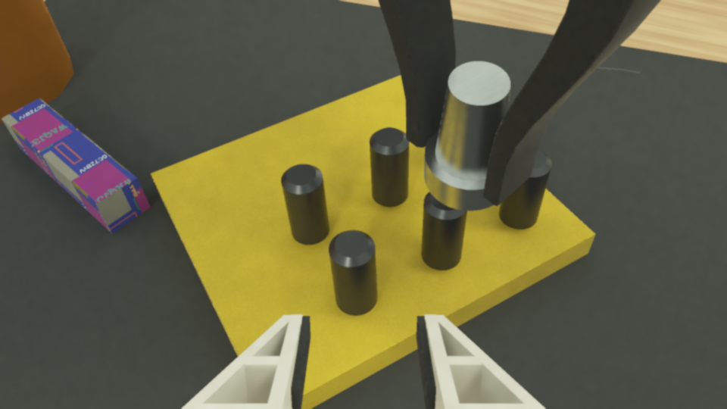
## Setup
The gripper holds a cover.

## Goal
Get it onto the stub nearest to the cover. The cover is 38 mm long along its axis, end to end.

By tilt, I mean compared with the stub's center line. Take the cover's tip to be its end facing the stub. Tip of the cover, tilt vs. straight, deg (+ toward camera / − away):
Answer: -7°
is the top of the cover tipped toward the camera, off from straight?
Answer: yes
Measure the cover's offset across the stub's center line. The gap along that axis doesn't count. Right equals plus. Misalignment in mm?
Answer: 5.7 mm
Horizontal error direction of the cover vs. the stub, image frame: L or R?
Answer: R
